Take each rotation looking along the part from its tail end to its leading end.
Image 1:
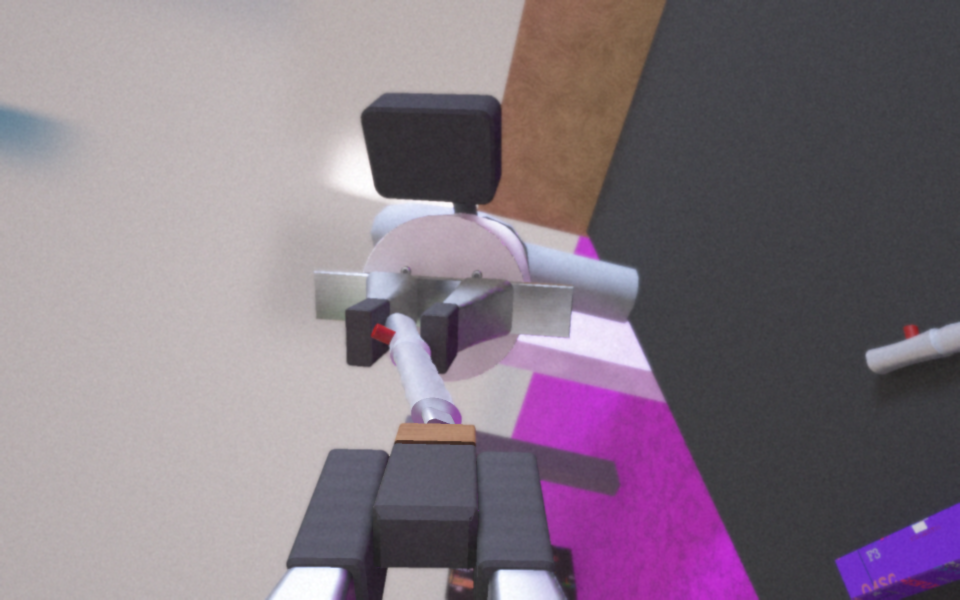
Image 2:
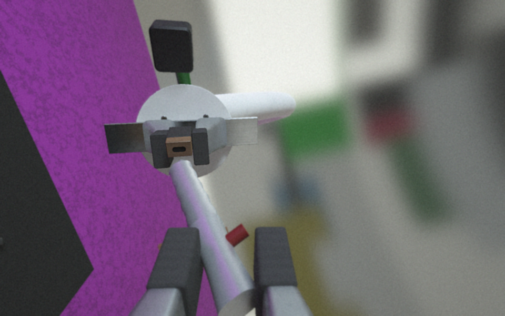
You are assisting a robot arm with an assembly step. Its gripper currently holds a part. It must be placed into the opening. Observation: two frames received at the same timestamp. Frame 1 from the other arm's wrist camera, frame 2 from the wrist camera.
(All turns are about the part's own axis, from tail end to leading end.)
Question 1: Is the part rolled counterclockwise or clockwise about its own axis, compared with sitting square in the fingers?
Counterclockwise
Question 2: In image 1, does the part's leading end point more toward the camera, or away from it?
Toward
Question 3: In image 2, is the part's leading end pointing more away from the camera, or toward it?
Away
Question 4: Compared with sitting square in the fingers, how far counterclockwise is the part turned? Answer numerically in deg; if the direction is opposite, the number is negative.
26
